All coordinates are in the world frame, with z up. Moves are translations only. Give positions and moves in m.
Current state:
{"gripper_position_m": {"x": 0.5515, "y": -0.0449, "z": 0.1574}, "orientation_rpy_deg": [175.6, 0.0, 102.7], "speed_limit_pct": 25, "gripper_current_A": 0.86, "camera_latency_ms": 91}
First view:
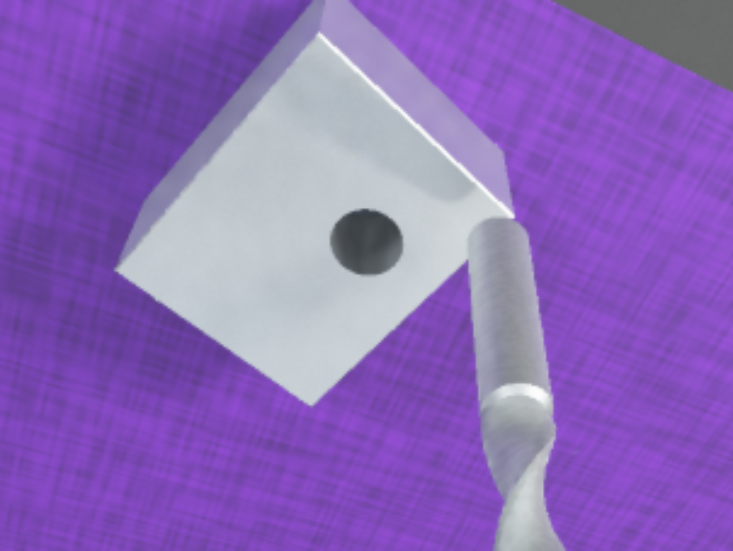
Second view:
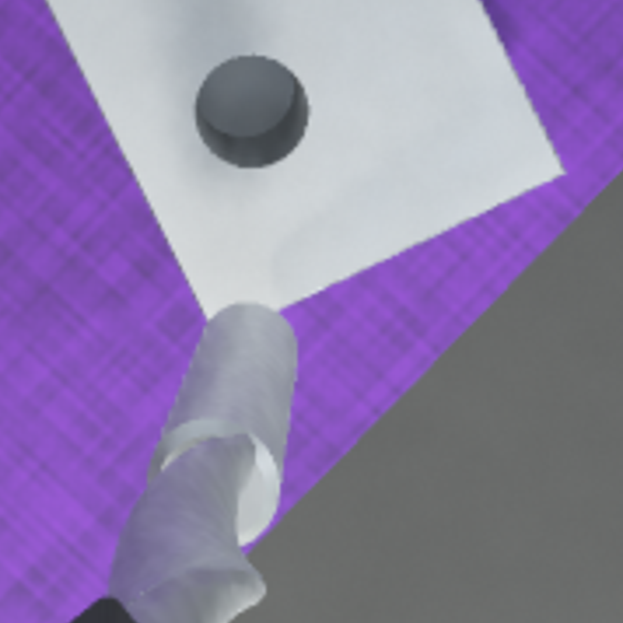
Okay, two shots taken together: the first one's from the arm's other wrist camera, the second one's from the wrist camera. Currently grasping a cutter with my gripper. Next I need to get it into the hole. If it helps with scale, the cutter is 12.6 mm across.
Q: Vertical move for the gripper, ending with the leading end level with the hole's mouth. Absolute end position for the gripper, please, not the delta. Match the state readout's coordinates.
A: {"x": 0.5515, "y": -0.0449, "z": 0.1415}
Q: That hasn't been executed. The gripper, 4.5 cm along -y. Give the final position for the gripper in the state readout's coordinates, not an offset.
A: {"x": 0.5515, "y": -0.0899, "z": 0.1574}
